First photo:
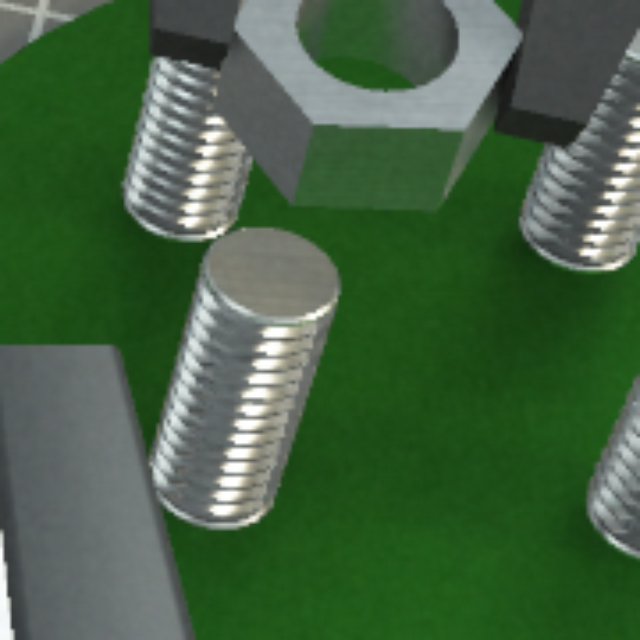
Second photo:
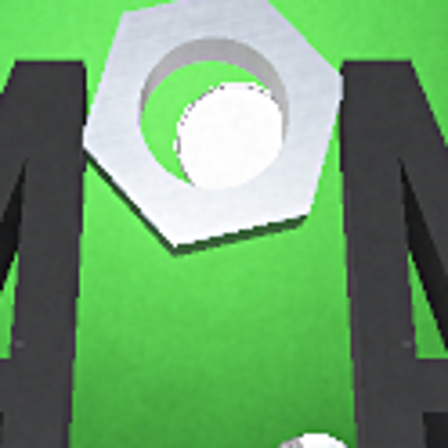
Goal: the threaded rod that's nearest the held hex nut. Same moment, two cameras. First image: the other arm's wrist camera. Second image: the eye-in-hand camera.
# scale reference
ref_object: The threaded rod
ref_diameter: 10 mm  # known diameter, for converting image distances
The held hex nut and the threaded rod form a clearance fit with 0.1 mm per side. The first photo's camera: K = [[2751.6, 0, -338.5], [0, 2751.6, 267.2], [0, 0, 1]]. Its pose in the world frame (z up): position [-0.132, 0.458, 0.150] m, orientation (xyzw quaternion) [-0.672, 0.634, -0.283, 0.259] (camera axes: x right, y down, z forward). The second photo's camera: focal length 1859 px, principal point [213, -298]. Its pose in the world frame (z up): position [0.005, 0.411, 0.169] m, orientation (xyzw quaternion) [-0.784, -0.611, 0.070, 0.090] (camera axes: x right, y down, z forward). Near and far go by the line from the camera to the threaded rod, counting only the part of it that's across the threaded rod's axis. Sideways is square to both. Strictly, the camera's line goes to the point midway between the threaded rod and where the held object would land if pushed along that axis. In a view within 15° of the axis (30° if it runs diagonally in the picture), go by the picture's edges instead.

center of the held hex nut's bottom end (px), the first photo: [352, 115]
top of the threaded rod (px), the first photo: [272, 271]
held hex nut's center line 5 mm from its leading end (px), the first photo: [366, 66]
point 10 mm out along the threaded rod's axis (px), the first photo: [303, 168]
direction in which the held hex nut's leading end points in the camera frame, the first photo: [0.02, 0.60, 0.80]
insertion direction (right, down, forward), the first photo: [-0.05, 0.71, 0.71]
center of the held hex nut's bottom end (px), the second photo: [211, 131]
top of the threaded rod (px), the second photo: [236, 144]
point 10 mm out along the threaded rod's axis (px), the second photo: [238, 144]
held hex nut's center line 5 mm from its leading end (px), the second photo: [212, 120]
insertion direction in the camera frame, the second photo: [0.00, 0.23, 0.97]
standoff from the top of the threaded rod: 16.2 mm
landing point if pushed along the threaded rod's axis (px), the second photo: [211, 131]
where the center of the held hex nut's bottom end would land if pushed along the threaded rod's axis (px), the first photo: [299, 287]
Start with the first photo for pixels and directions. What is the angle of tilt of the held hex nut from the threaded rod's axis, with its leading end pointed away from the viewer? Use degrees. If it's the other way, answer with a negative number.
+9.2
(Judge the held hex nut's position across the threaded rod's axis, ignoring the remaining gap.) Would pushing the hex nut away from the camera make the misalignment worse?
No
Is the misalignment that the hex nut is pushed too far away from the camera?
No
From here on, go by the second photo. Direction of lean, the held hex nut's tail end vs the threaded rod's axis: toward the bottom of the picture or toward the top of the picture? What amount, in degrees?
up, 9.1°
